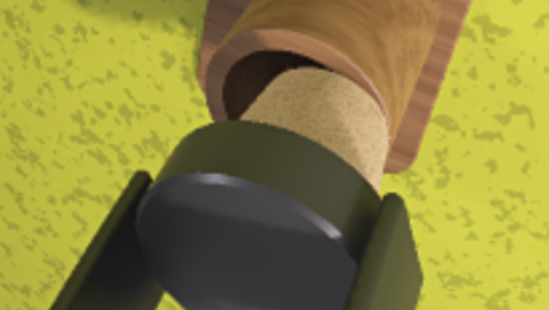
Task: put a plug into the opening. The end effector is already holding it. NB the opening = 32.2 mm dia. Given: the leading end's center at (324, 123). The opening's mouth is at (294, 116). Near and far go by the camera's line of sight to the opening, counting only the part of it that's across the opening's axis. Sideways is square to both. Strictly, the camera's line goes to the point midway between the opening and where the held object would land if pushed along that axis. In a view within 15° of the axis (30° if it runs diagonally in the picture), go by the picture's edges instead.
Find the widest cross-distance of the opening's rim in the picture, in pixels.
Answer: 159

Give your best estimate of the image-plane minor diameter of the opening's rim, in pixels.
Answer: 112

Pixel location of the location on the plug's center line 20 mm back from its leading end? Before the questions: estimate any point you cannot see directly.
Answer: (291, 191)

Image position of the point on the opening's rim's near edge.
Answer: (321, 63)

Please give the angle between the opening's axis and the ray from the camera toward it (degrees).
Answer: 44

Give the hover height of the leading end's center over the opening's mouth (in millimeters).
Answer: 2.3

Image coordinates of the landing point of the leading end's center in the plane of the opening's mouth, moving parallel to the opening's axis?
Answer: (328, 116)

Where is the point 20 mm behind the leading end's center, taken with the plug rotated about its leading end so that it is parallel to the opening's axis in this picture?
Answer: (291, 191)

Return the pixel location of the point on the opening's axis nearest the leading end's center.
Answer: (290, 123)

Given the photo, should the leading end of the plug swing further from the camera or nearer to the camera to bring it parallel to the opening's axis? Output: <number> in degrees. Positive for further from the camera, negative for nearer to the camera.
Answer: 0

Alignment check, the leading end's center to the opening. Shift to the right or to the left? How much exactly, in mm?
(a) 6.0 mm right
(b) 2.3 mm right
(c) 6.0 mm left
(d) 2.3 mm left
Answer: c

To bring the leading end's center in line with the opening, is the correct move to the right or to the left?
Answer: left

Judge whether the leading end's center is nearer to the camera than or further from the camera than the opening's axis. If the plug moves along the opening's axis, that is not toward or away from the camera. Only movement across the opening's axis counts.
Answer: nearer
